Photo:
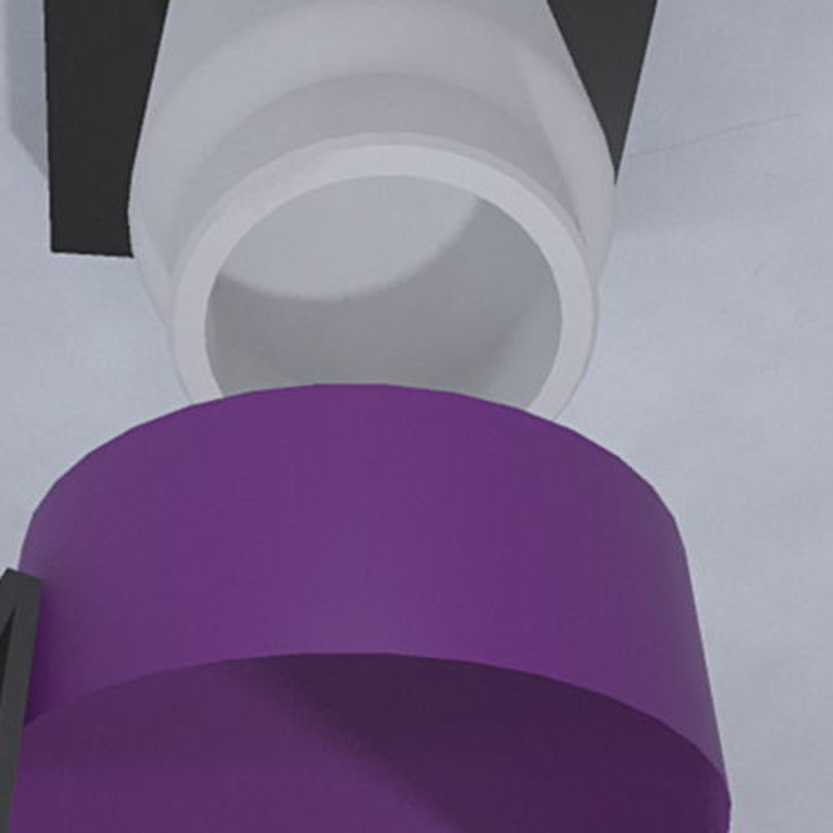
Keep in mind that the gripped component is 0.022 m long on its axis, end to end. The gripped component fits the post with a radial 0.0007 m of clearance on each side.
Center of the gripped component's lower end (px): [353, 592]
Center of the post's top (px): [383, 335]
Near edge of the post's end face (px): [371, 146]
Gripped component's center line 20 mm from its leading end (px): [350, 816]
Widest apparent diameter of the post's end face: 419 px
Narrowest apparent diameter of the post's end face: 348 px
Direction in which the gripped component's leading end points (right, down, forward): [0.01, -0.74, 0.67]
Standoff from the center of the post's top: 47.1 mm
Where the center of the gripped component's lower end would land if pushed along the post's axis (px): [338, 304]
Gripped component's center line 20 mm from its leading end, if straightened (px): [362, 781]

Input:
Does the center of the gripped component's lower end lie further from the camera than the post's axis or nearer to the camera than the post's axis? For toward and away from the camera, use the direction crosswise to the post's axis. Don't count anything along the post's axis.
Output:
Nearer

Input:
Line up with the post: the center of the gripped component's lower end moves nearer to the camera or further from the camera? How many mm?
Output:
Further, 4.8 mm

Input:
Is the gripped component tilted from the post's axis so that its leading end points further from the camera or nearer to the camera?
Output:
Nearer

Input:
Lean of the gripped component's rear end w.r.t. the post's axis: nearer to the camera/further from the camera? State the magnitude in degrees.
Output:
Further, 14.0°
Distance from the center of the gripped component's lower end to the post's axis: 6.9 mm
